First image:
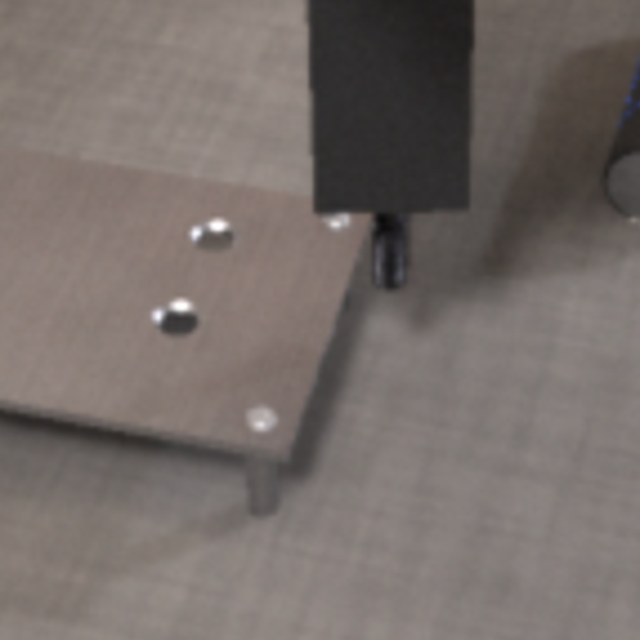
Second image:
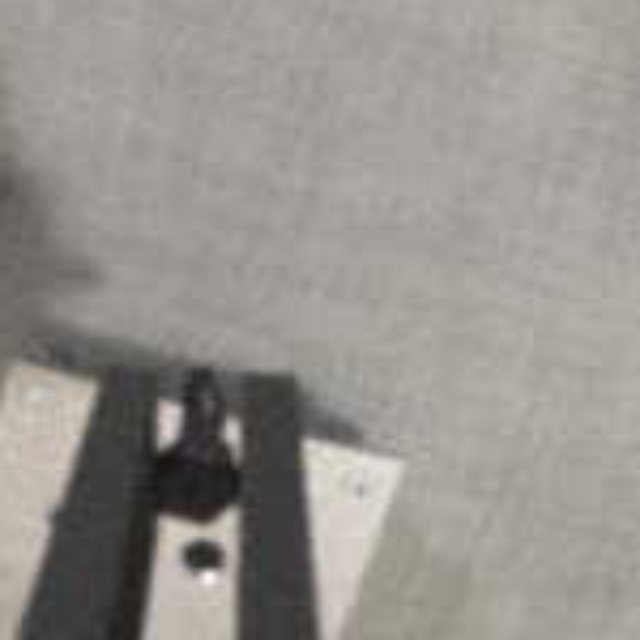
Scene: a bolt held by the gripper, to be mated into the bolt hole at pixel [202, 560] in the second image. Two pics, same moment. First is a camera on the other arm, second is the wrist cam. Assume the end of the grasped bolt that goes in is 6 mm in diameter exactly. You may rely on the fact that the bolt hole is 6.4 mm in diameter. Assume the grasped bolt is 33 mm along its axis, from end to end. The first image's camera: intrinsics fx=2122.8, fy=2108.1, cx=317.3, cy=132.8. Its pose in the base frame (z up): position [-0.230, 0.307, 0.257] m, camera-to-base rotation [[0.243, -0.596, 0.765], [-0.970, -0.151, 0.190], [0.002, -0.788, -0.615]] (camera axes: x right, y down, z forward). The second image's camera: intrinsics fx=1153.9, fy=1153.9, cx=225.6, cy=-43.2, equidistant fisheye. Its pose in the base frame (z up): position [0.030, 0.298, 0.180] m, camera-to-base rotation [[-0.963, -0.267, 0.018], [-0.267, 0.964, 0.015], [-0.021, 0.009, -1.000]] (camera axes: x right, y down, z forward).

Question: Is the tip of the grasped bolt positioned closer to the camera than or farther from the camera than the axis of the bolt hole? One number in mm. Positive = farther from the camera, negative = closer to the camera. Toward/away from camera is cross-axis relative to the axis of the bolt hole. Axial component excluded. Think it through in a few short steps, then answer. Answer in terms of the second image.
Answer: The second image: tip at (206, 382), bolt hole at (202, 560)
The first image: tip at (389, 279), bolt hole at (178, 318)
Let g be the gap along the axis, d the offset away from the second image's camera, and s the offset to the right in the second image
s ≈ -1.8 mm
In the second image it looks -24.8 mm out along the axis: 0.51 g + 0.86 d + 0.01 s = -24.8
In the first image it looks 4.4 mm out along the axis: 0.73 g + 0.1 d - 0.67 s = 4.4
Solving: g = 9.1 mm, d = -34.2 mm
So: -34.2
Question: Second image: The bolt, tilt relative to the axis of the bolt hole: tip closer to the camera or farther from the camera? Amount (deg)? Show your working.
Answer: Tip at (206, 382)
30 mm back along its center line: (196, 477)
If it were straight, that would be at (196, 477)
The difference has a component of 0.0 px closer to the camera
At about 7.64 px/mm, that's 0.0 / 7.64 = 0.0 mm
Its back end leans asin(0.0 / 30) = 0° that way
So: 0°
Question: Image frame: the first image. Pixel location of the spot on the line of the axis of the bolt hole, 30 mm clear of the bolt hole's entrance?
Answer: (170, 177)
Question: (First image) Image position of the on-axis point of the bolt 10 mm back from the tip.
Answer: (390, 232)
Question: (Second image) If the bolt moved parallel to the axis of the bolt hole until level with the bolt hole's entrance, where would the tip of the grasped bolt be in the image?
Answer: (208, 360)
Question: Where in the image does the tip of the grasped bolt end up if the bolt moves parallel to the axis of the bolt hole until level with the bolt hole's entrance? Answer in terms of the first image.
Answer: (388, 320)
